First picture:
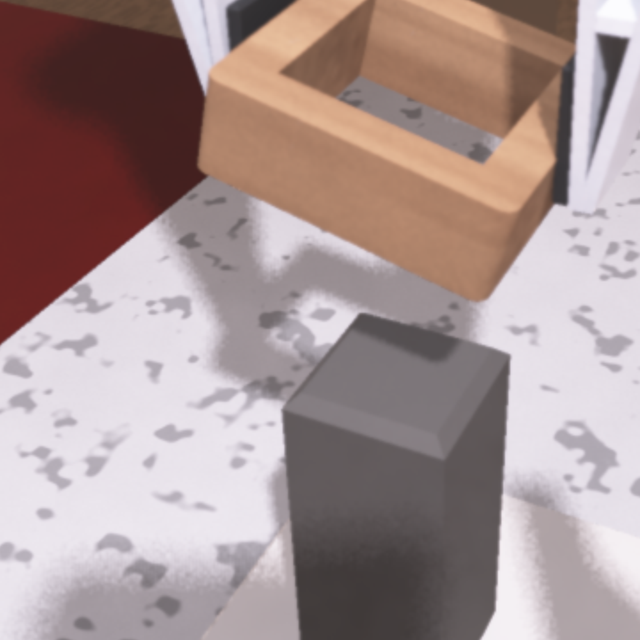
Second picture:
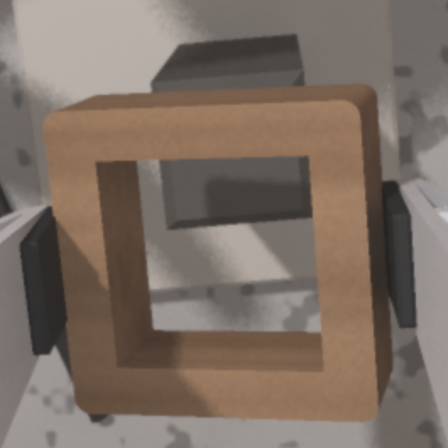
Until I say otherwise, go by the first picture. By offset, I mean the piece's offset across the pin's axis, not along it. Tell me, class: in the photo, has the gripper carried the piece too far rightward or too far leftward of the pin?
It has carried it too far rightward.
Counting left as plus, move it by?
0.8 mm
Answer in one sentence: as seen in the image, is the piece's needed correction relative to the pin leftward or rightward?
Its needed correction is leftward.
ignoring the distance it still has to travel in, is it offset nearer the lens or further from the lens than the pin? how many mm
further from the lens, 4.8 mm
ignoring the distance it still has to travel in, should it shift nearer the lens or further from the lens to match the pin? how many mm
nearer the lens, 4.8 mm
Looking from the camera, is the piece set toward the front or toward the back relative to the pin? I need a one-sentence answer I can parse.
It is set toward the back.
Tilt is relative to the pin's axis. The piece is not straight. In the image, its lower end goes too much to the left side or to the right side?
left
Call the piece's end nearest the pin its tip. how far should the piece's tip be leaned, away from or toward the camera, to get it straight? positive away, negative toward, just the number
-7°
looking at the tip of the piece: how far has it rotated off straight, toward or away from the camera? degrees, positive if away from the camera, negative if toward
+7°
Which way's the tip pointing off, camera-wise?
Away from the camera.
